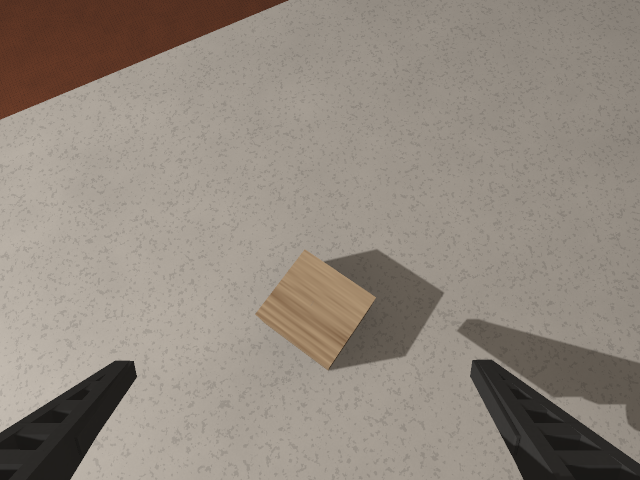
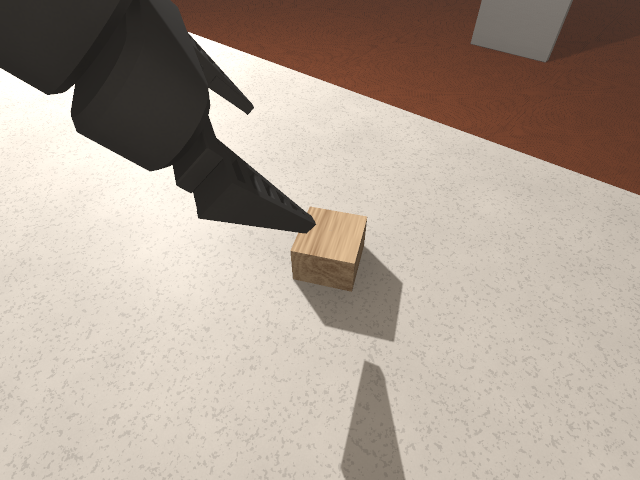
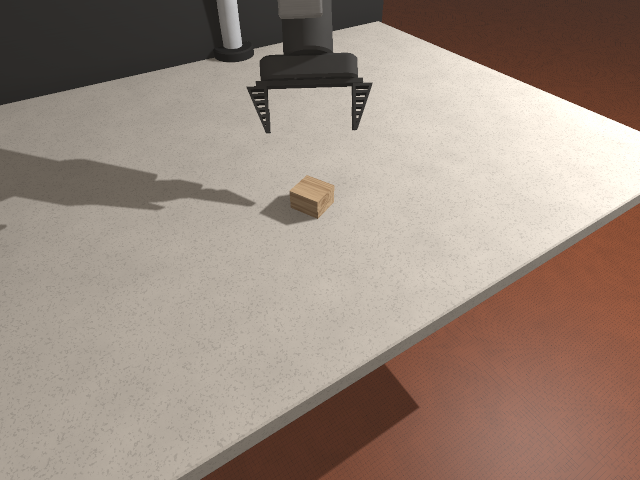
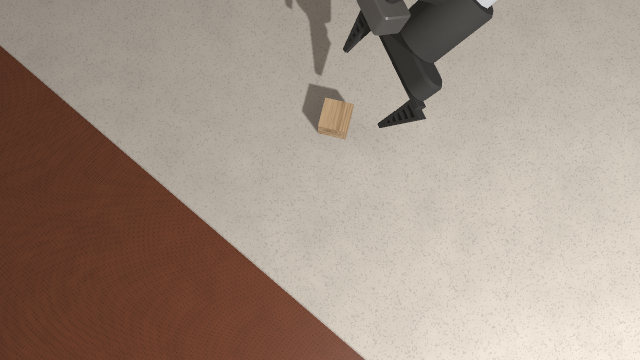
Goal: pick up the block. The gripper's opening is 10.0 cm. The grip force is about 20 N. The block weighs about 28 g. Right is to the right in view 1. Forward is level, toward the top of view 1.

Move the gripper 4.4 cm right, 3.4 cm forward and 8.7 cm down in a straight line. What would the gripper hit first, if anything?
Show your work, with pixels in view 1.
Path of the gripper's tip: (302, 368) to (395, 306)
Height above the table: 9.1 cm to 0.4 cm
After 7.3 cm, a finger hits the block at (268, 324).
Answer: The block
